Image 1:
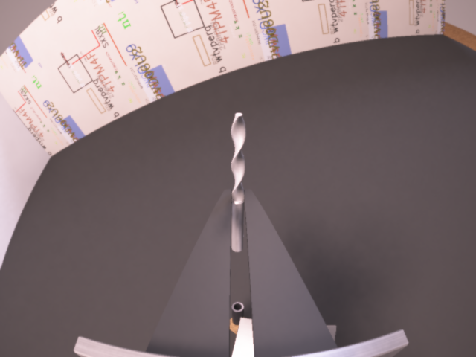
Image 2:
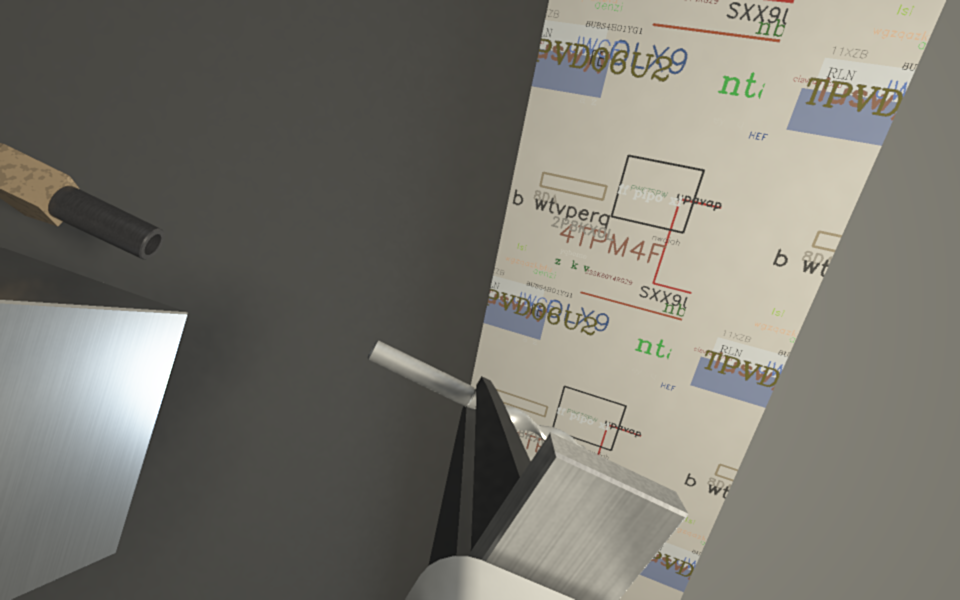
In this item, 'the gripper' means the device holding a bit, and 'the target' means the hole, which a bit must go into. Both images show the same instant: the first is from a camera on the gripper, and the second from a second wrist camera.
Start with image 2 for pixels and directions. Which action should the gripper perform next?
It's lined up and straight, so slide it straight in.
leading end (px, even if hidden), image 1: (237, 248)
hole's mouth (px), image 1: (237, 306)
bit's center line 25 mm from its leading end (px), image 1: (237, 220)
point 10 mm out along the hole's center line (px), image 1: (237, 301)
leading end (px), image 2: (371, 349)
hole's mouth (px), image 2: (153, 244)
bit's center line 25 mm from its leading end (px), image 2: (432, 378)
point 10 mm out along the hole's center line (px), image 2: (182, 258)
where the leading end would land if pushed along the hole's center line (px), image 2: (153, 244)
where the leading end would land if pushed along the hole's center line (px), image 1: (237, 306)
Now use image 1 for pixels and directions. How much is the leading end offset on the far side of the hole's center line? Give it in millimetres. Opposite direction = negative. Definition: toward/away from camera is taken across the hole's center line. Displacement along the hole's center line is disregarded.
0
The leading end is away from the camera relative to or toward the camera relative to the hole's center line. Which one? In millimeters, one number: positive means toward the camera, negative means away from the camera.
0
